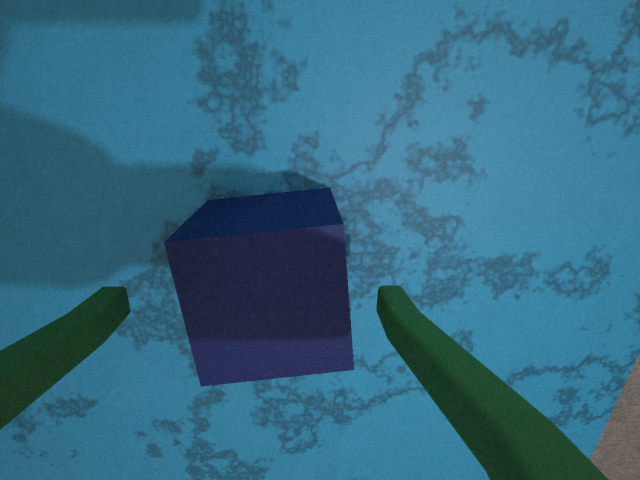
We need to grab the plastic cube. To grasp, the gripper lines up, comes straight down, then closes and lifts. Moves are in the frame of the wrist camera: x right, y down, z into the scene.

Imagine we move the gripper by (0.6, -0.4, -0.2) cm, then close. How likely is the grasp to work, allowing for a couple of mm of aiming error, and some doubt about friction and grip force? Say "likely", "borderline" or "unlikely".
likely

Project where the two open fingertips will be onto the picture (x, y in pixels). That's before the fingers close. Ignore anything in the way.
(140, 292) and (392, 291)

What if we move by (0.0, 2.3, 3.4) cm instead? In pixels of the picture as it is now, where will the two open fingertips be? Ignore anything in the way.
(166, 335) and (366, 333)

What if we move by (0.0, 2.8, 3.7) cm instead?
(168, 344) and (365, 342)
